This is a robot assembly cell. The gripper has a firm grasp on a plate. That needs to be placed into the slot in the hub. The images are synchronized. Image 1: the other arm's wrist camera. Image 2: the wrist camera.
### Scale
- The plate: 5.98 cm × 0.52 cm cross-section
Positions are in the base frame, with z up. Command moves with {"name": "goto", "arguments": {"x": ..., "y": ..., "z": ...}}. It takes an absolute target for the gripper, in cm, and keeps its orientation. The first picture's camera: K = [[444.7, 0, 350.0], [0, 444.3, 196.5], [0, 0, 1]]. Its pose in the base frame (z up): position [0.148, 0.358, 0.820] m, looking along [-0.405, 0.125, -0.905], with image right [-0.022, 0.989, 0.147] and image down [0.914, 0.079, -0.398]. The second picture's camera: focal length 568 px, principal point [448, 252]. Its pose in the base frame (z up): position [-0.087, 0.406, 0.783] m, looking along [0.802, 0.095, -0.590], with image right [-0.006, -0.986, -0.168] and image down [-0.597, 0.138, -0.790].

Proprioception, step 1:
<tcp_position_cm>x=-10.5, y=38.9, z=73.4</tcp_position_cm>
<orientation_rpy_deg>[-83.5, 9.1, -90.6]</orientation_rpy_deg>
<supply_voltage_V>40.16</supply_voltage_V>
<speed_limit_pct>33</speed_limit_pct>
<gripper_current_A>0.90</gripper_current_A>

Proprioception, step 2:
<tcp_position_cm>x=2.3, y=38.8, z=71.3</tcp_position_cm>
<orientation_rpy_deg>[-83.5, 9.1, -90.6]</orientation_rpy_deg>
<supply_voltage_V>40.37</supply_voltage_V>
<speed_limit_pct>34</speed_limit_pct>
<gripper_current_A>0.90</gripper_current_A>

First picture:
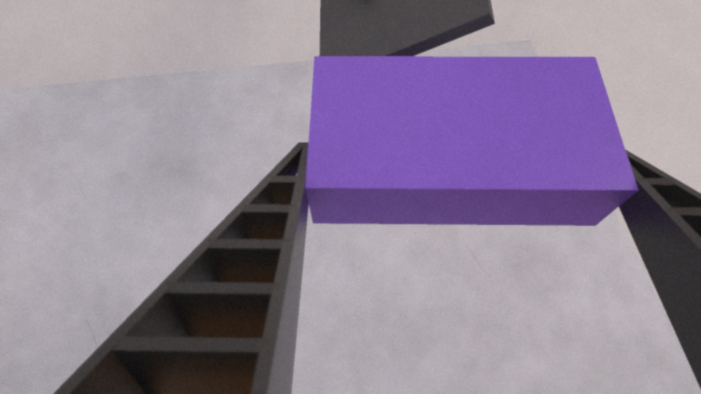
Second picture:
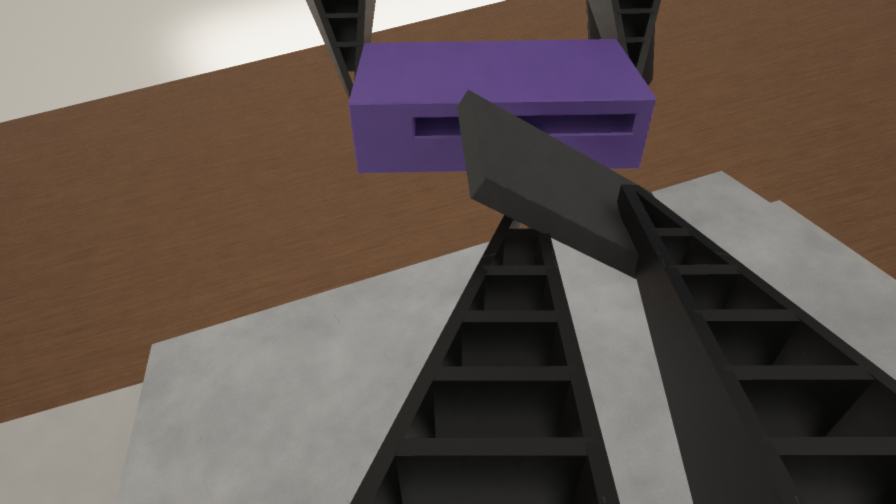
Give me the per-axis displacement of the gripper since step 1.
x=12.8, y=-0.1, z=-2.1
